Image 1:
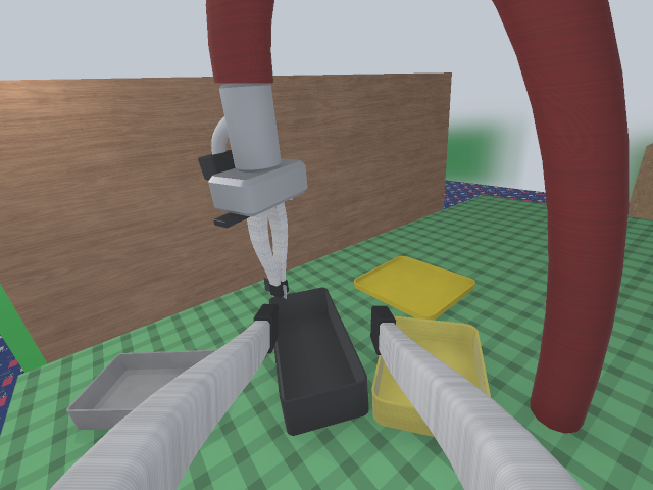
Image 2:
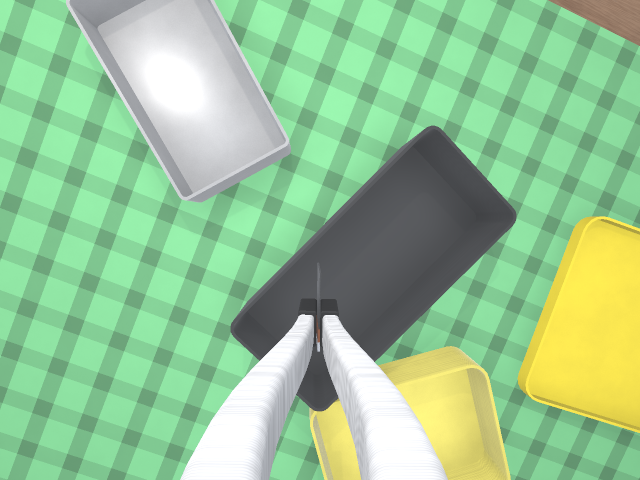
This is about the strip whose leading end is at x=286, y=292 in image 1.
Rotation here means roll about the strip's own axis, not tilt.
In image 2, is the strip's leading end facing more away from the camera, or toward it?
away
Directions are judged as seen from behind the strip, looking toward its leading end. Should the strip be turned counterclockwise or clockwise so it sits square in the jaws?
clockwise
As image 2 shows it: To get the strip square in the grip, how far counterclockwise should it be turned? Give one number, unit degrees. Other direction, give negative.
-3.4
